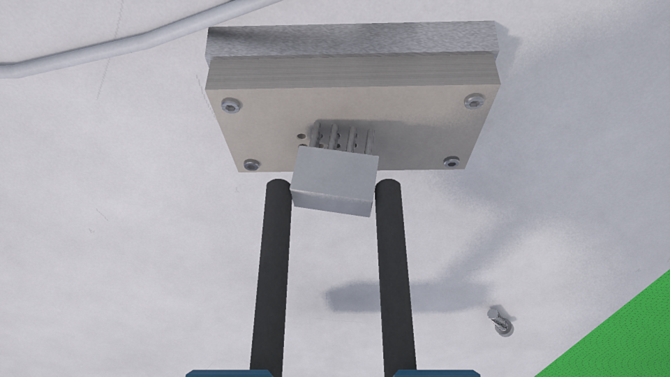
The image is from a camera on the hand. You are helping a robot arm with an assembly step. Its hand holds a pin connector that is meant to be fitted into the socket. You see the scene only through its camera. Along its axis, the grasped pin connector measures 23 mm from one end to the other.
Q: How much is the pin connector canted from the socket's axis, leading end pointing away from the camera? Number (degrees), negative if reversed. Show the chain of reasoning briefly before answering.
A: If it were straight, the pin connector would be seen about 52° from end-on
It's seen about 58° from end-on
Its tail end leans 58 - 52 = 6° farther from the camera, so its leading end points closer to the camera
Answer: -6

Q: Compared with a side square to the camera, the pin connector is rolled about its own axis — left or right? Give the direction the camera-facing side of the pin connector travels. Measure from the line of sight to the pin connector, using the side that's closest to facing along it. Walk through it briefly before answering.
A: Across its leading end, its midline runs from [315, 128] to [373, 135]
Square to the camera, that would run from [315, 126] to [373, 137]
So it's rolled about 5° left
Answer: Left

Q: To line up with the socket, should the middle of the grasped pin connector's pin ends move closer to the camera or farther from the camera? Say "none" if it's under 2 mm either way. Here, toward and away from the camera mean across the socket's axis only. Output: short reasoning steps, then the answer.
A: Leading end at [344, 132], socket at [327, 141]
Gap along the axis ≈ 1.8 mm
Pushed straight in, it lands at [344, 127]
Its miss has a component of 14.6 px closer to the camera
Scale that way ≈ 2.07 px/mm
Offset = 14.6 / 2.07 = 7.1 mm
Answer: Farther

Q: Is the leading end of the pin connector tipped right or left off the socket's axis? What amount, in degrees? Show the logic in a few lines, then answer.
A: Leading end at [344, 132]
20 mm back along its center line: [332, 195]
If it were straight, that would be at [344, 193]
The difference has a component of 12.0 px left
At about 3.79 px/mm, that's 12.0 / 3.79 = 3.2 mm
Its tail end leans asin(3.2 / 20) = 9° that way, so its leading end points right
Answer: 9° right

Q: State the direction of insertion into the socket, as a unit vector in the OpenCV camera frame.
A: [0.00, -0.86, 0.50]

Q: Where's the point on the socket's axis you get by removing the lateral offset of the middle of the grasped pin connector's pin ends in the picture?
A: [327, 146]
